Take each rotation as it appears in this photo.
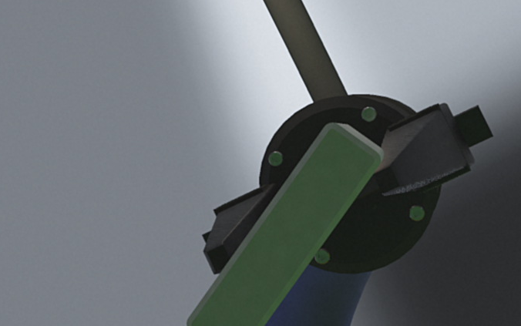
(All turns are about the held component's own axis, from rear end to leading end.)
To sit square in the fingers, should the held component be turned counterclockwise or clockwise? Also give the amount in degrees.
29° clockwise
